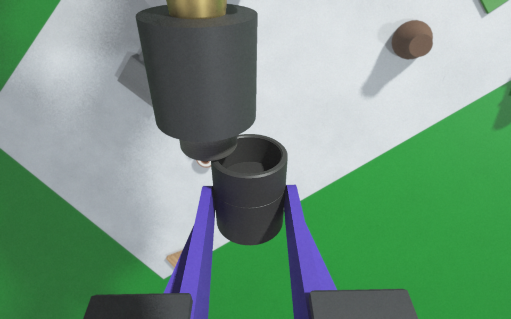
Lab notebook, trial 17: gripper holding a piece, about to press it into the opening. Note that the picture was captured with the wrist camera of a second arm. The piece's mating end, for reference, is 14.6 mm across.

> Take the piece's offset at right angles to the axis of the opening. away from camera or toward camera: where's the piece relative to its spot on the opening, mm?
away from camera, 3 mm

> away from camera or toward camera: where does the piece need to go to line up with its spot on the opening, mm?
toward camera, 3 mm

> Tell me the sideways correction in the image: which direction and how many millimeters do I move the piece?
Right, 10 mm
